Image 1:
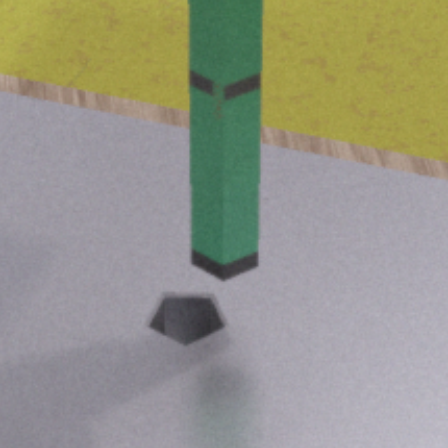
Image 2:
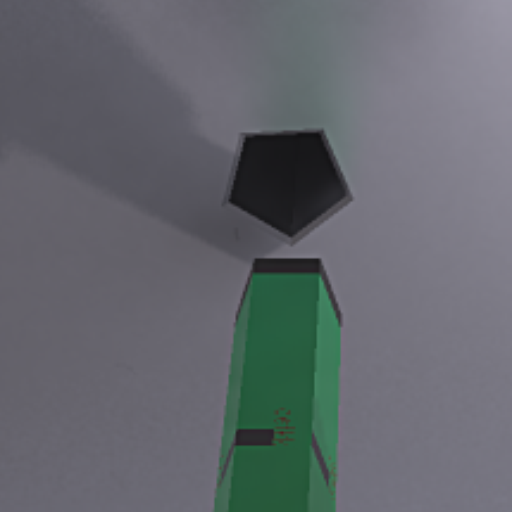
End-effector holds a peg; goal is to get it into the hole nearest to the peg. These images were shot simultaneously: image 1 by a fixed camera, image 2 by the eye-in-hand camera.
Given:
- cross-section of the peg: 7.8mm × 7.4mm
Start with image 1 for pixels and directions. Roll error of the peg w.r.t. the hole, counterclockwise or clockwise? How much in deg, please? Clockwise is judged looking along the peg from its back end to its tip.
Clockwise, 3 degrees
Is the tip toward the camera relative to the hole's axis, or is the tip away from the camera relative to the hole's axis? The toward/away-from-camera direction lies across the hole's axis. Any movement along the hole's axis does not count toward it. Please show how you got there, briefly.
Image 1: tip at (225, 261), hole at (186, 315)
Image 2: tip at (288, 296), hole at (286, 183)
Let g be the gap along the axis, d the offset away from image 1's camera, and s the offset to the right in image 1
s ≈ 4.6 mm
In image 1 it looks 6.3 mm out along the axis: 0.75 g + 0.67 d - 0.01 s = 6.3
In image 2 it looks 0.9 mm across the axis (right is positive): 0.88 d + 0.47 s = 0.9
Solving: g = 9.7 mm, d = -1.4 mm
Answer: Toward
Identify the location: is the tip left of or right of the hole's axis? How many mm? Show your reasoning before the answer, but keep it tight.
Tip at (225, 261), hole at (186, 315)
Gap along the axis ≈ 9.7 mm
Pushed straight in, it lands at (225, 323)
Its miss has a component of 38.3 px right
Scale that way ≈ 8.33 px/mm
Offset = 38.3 / 8.33 = 4.6 mm
Answer: Right, 4.6 mm
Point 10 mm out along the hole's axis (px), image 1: (185, 252)
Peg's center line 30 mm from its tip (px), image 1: (226, 45)
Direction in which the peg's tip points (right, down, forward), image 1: [-0.02, 0.76, 0.65]
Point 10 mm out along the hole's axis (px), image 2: (281, 239)
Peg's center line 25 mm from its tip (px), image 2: (275, 468)
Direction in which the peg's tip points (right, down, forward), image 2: [0.00, -0.51, 0.86]
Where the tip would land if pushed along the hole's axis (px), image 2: (292, 240)
